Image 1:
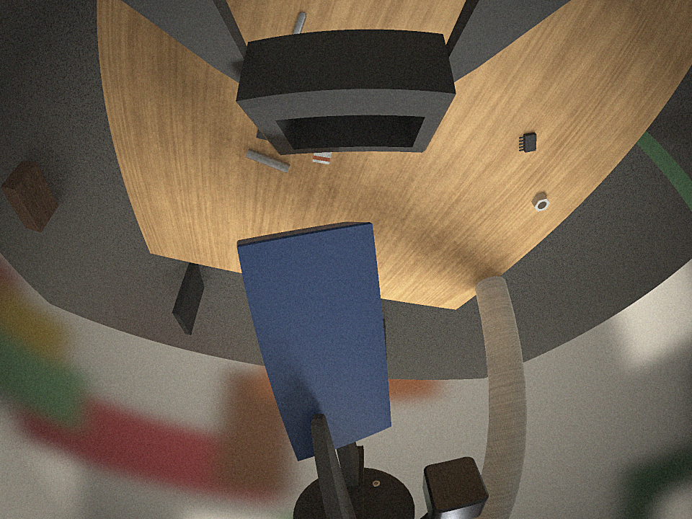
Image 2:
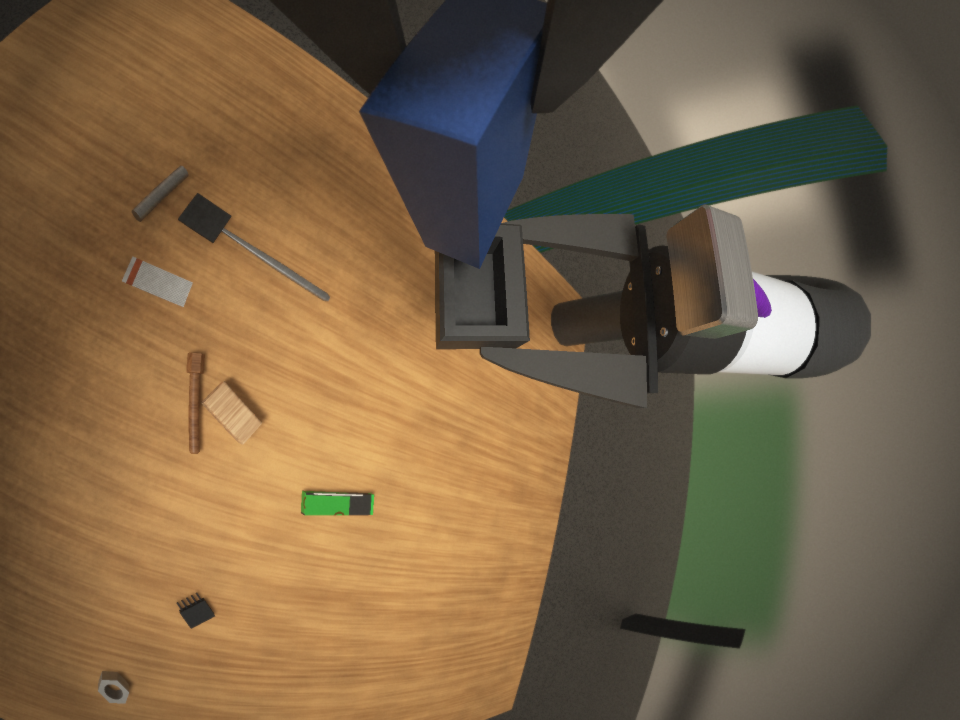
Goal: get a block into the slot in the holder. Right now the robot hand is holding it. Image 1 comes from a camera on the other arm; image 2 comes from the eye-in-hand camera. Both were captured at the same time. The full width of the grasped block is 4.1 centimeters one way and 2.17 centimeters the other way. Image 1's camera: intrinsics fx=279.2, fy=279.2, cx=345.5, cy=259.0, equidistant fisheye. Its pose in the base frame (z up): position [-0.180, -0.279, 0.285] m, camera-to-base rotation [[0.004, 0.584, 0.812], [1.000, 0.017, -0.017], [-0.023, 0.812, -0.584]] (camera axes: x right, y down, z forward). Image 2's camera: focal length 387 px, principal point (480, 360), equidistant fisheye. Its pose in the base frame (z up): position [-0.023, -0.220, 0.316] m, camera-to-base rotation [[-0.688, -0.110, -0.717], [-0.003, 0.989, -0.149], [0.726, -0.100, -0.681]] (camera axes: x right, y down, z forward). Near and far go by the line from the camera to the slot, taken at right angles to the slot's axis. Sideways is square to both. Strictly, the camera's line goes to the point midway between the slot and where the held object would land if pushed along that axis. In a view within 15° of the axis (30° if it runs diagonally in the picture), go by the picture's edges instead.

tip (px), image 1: (299, 230)
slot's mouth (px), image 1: (351, 132)
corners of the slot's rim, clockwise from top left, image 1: (275, 120), (425, 116), (412, 147), (293, 149)
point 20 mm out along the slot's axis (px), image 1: (351, 194)
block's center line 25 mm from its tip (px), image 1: (311, 304)
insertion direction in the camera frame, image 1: [0.00, -1.00, 0.00]
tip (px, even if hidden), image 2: (475, 210)
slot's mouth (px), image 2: (480, 278)
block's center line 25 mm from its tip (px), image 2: (474, 181)
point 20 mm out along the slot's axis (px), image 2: (489, 261)
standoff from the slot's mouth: 30.0 mm
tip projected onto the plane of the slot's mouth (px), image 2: (463, 243)
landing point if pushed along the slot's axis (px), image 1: (302, 144)
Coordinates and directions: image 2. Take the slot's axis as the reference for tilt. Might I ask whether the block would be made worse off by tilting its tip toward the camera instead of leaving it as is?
No
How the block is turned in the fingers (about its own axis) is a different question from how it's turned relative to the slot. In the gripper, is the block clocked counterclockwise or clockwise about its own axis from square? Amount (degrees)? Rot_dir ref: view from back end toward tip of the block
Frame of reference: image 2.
clockwise, 25°
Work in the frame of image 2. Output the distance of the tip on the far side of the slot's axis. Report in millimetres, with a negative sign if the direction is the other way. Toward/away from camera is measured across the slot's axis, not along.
12.4
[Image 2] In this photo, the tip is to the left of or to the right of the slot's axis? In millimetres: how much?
left, 13.4 mm
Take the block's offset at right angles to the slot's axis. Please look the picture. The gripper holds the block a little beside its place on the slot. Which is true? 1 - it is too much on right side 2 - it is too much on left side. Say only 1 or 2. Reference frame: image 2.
2
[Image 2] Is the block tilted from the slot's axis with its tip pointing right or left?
right
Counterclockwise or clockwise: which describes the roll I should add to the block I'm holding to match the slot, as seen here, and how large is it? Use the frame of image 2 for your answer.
Counterclockwise, 25°.
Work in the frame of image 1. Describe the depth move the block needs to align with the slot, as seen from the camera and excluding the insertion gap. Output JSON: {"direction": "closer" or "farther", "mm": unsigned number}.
{"direction": "closer", "mm": 9.3}
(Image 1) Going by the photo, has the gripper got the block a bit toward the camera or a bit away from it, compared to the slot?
A bit away from the camera, 9.3 mm.
